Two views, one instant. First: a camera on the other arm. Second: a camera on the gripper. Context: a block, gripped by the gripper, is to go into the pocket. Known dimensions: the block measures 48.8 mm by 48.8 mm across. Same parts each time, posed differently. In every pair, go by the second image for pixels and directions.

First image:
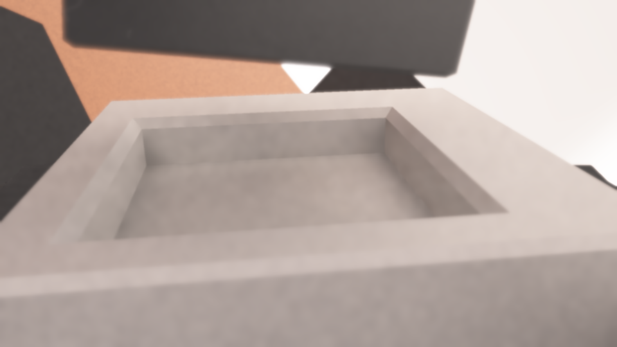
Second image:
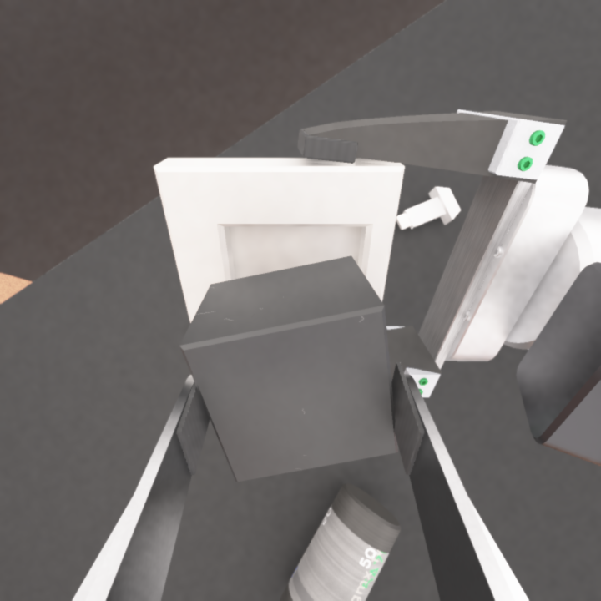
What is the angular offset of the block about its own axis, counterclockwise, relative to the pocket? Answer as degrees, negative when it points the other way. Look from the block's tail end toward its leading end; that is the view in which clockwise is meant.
11

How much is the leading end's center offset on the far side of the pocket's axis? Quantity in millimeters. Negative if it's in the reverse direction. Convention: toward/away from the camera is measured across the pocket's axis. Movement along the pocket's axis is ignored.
4.2

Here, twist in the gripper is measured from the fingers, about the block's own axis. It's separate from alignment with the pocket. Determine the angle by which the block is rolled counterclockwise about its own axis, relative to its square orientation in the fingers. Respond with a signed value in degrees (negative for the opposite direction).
11

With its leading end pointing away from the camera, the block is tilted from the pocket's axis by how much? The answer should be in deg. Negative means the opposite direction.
9

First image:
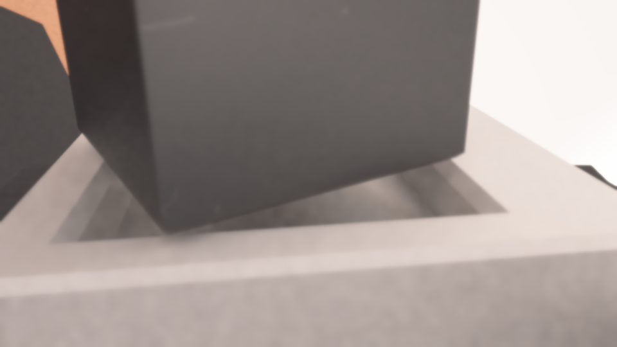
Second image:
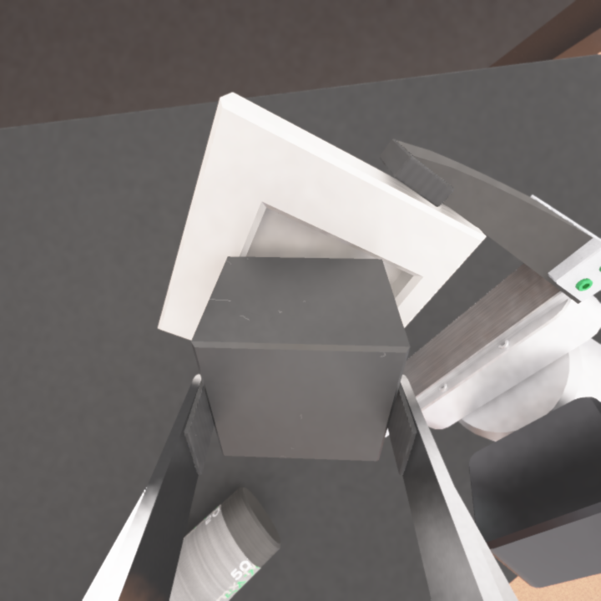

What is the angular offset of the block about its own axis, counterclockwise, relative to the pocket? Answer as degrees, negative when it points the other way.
25

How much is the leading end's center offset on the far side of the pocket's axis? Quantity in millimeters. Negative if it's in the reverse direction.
2.8

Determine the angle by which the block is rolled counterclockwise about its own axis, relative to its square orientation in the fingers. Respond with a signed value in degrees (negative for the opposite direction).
0

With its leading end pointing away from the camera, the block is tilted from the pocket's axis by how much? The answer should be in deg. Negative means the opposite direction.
0

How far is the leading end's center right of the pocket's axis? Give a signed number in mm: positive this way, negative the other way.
-1.0

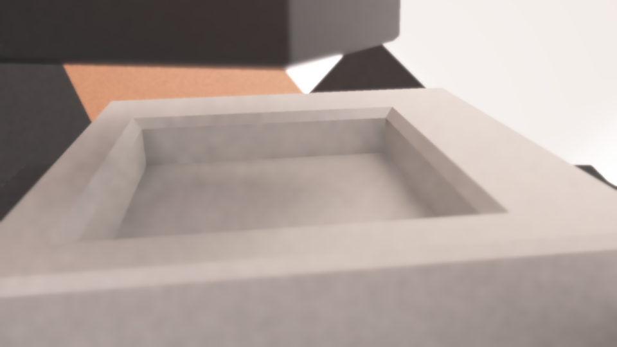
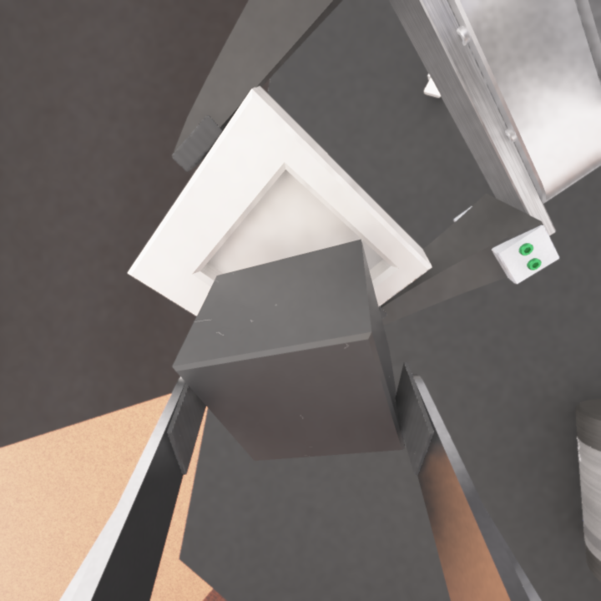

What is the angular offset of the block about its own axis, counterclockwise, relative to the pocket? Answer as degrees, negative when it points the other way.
-29

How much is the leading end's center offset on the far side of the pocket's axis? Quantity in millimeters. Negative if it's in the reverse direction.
5.8

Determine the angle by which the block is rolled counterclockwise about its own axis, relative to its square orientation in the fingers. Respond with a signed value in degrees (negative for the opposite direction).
19

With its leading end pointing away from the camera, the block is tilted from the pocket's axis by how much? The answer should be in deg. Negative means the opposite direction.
-3

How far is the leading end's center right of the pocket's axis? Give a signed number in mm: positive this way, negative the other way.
6.8

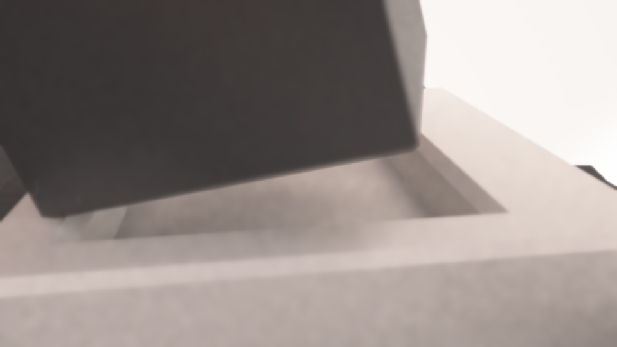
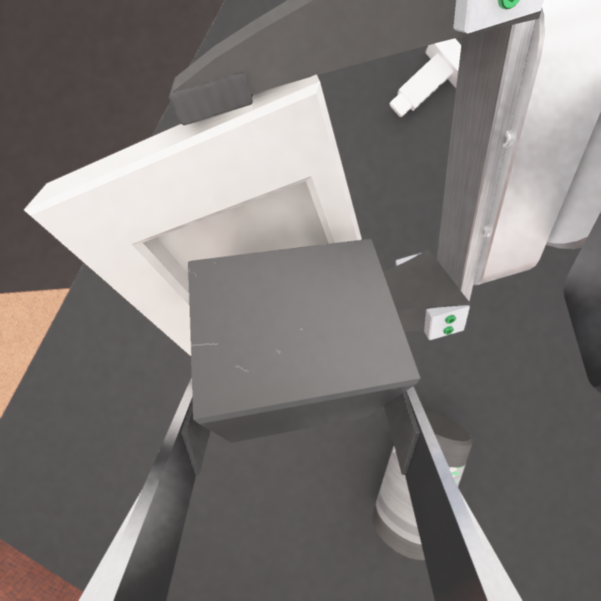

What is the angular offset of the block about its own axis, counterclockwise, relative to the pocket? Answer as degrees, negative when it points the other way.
-20

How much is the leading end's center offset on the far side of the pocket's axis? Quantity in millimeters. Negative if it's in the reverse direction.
-1.8

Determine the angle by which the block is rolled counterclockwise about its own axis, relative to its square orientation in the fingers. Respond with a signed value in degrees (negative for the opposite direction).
-3

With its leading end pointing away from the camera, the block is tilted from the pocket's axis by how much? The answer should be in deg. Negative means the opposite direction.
-15

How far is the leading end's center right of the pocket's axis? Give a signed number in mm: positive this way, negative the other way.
7.9

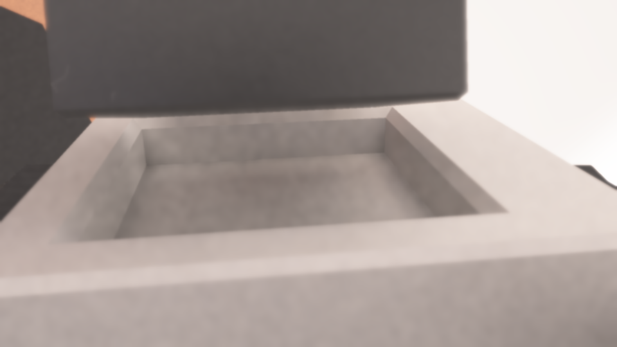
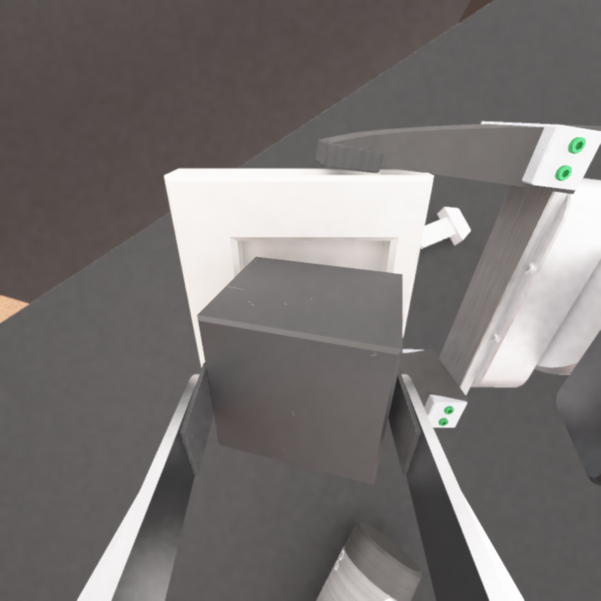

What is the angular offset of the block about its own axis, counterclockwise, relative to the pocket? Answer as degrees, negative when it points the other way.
-1

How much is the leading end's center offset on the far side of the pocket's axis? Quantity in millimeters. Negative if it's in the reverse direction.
1.9

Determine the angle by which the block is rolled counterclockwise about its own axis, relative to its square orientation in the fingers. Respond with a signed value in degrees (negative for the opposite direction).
-1

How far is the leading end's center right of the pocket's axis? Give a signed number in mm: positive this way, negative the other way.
3.2
